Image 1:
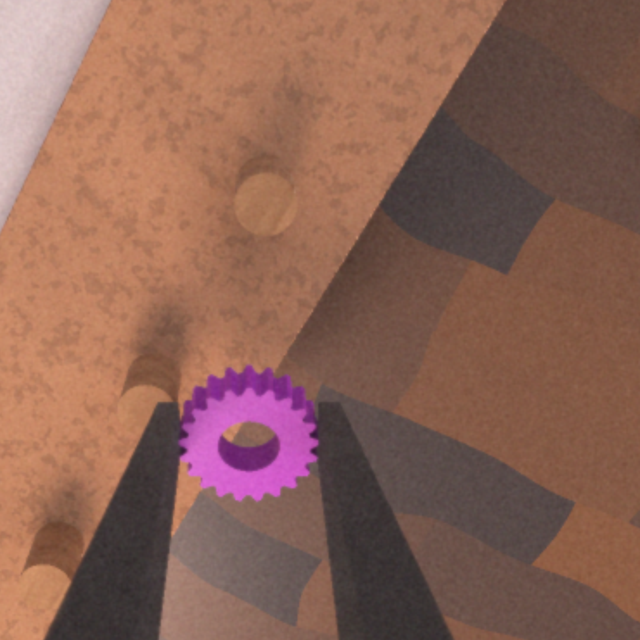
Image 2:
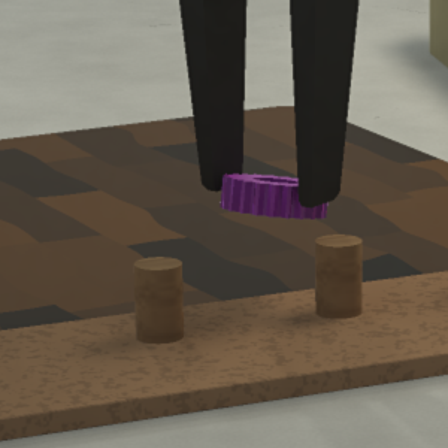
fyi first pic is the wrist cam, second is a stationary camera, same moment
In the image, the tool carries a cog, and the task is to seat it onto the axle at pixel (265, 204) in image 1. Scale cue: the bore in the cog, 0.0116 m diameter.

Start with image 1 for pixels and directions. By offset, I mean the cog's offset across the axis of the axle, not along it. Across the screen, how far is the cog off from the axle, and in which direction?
4.1 mm to the left
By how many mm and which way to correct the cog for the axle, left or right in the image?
4.1 mm right
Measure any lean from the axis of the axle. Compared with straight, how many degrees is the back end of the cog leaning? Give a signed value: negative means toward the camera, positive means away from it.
+11°
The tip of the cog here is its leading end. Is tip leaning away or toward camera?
toward
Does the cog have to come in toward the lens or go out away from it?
in
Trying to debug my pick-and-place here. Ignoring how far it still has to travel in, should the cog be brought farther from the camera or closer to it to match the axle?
Closer
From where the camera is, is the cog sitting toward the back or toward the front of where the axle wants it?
back
